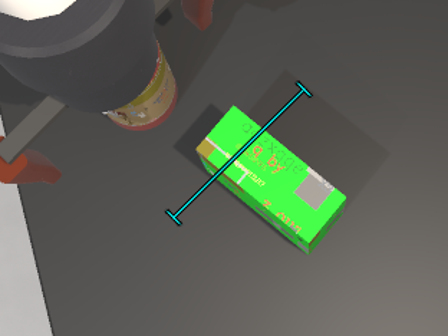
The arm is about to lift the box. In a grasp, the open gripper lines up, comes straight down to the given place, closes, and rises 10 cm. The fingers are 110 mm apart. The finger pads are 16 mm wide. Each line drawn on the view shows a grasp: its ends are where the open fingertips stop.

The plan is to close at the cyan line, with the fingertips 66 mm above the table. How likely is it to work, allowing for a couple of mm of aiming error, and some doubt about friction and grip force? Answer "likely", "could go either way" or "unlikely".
likely
